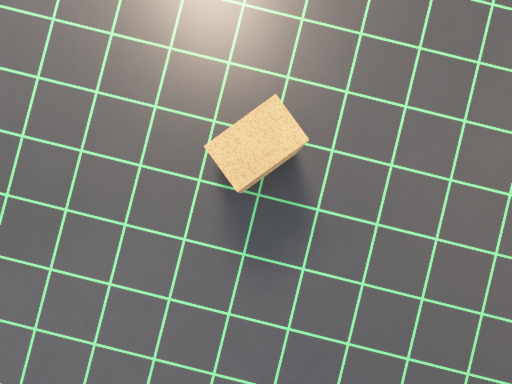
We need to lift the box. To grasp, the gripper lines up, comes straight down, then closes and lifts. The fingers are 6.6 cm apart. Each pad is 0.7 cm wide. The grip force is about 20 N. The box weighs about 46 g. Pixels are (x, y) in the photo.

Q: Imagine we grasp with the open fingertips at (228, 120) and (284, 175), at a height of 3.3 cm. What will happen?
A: It's held firmly, and lifts cleanly.
